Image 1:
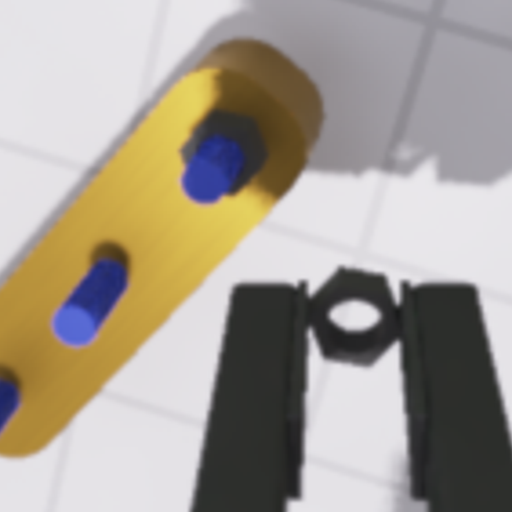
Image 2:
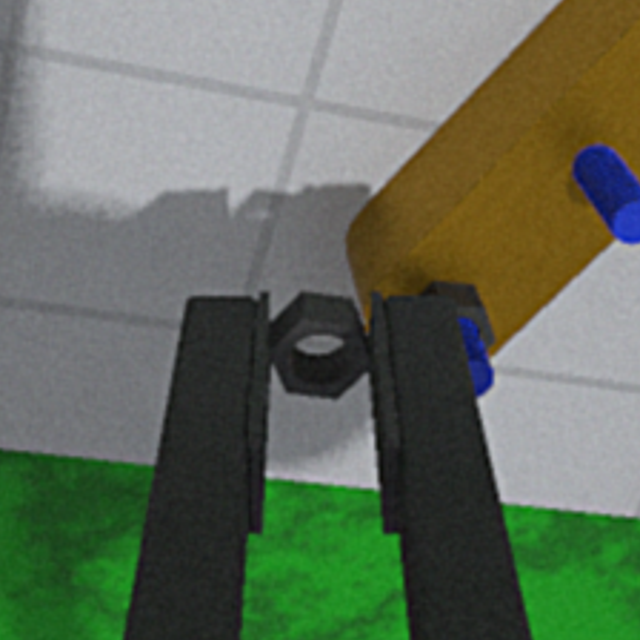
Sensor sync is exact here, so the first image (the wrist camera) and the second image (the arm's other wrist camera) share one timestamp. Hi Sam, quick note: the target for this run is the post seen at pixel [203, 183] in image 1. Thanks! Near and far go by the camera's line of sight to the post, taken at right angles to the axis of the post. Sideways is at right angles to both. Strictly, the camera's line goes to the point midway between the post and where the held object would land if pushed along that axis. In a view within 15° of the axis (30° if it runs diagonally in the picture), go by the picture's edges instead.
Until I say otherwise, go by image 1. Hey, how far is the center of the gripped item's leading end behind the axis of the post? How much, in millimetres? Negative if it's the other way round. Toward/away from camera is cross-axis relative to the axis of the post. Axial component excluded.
6
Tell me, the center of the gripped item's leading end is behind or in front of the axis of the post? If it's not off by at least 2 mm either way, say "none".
Behind
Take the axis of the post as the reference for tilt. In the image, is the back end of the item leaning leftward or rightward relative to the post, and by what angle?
Rightward, 5.4°
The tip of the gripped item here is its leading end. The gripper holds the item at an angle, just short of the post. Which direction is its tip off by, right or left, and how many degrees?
Left, 5.4 degrees
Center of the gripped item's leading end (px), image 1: (355, 304)
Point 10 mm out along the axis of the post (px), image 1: (186, 209)
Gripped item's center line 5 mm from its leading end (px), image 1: (354, 321)
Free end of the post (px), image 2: (471, 382)
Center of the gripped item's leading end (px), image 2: (318, 329)
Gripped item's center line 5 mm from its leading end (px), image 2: (319, 352)
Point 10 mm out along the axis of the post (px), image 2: (489, 428)
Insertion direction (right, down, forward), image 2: [-0.12, -0.41, 0.91]
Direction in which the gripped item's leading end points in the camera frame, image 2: [-0.03, -0.40, 0.92]
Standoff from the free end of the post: 5 mm
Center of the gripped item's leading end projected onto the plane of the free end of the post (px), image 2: (313, 307)
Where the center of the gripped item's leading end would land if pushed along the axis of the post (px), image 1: (358, 288)
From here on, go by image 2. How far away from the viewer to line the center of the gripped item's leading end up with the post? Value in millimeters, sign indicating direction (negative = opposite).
23
